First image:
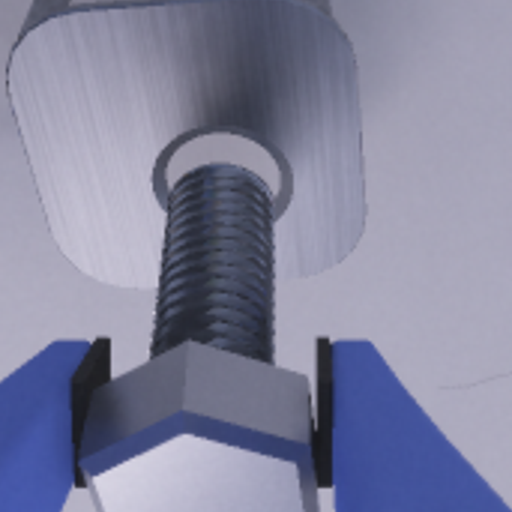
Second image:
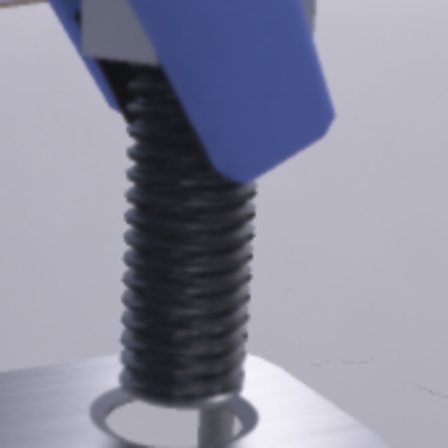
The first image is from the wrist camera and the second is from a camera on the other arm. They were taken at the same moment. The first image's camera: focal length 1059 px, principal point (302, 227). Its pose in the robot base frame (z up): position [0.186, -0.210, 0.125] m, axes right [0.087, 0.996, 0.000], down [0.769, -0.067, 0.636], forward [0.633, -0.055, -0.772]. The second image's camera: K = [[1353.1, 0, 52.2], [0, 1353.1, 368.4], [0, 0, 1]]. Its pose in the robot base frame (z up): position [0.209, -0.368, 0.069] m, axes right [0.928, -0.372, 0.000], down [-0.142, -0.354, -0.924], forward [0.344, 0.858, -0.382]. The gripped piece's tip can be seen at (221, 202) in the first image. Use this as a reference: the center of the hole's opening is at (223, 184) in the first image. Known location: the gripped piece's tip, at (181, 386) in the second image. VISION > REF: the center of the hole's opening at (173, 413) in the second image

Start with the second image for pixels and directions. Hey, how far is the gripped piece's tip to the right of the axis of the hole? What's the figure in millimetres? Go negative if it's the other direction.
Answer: 0.8
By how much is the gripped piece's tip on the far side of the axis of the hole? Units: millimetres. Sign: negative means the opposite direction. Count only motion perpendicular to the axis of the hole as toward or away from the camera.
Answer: 0.3
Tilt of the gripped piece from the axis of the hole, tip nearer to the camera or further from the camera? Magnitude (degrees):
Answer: nearer, 1.4°
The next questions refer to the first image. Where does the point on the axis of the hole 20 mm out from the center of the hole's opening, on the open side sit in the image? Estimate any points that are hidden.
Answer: (214, 273)
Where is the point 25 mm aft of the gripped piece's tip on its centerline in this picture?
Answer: (214, 325)
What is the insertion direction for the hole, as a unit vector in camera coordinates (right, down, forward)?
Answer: [0.00, -0.64, 0.77]
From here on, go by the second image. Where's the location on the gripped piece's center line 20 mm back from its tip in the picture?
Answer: (188, 231)
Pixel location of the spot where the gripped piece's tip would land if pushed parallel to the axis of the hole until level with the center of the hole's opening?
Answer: (180, 412)
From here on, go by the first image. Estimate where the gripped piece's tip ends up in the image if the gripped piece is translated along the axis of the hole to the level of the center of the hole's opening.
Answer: (223, 188)
